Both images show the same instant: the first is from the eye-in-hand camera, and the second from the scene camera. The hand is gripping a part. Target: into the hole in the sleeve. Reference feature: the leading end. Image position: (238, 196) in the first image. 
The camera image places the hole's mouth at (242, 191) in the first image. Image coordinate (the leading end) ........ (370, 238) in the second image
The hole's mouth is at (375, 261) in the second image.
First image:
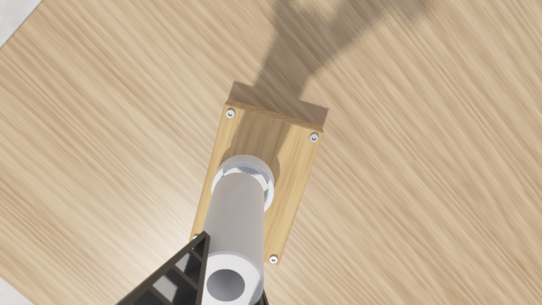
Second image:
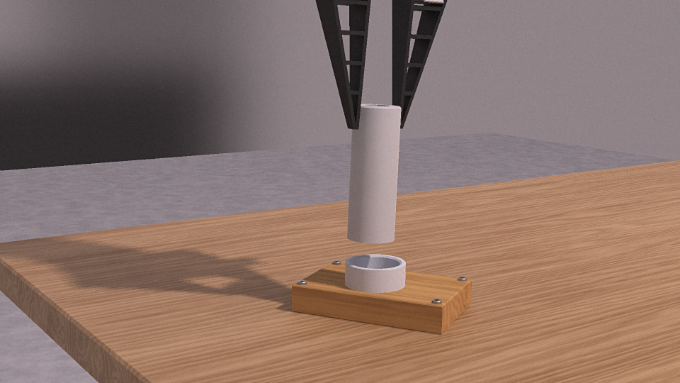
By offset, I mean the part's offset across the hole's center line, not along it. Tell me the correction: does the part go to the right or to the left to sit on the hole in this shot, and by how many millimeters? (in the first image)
To the right, 2 millimeters

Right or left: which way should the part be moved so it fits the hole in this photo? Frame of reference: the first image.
right

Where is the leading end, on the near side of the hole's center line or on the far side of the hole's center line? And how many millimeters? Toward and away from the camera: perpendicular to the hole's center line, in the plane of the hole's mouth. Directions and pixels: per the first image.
3 mm to the near side

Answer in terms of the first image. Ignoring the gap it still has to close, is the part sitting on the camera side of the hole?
Yes

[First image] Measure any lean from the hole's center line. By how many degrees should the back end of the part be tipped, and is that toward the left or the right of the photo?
2°, toward the left.

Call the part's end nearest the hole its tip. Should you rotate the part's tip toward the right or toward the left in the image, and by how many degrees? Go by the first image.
Toward the right, 2°
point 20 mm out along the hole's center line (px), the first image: (239, 203)
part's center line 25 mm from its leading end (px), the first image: (236, 214)
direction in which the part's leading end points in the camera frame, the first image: [-0.01, -0.32, 0.95]
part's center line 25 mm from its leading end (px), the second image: (372, 202)
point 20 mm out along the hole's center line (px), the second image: (375, 233)
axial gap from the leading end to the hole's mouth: 17 mm
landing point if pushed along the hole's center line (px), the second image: (370, 261)
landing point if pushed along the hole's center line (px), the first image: (241, 186)

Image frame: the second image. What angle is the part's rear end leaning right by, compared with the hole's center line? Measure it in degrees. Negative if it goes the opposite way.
2

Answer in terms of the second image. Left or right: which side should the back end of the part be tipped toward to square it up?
Left

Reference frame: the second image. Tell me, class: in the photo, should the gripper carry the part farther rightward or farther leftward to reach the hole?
It should carry it farther rightward.

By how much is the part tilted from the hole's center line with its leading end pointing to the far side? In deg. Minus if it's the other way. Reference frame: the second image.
-2

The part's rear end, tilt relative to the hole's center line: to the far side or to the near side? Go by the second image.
far side
